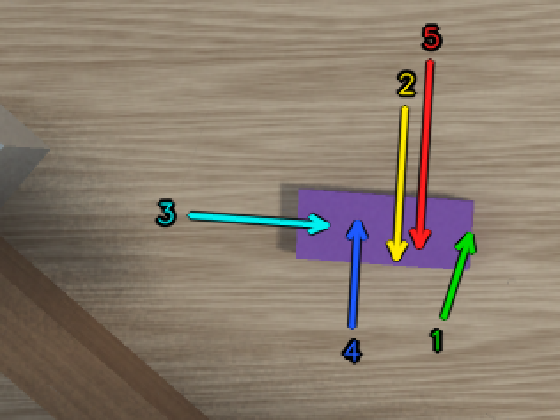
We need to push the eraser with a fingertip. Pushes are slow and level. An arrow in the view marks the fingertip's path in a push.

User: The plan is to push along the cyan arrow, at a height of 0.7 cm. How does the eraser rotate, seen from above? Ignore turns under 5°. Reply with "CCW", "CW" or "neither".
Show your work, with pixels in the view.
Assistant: The push goes from (190, 215) to (325, 225).
In the view, it goes mostly right.
The center of mass is at (386, 229).
The push's line passes through the center of mass.
Pushing right, through the center of mass, slides it with almost no turn.
Answer: neither
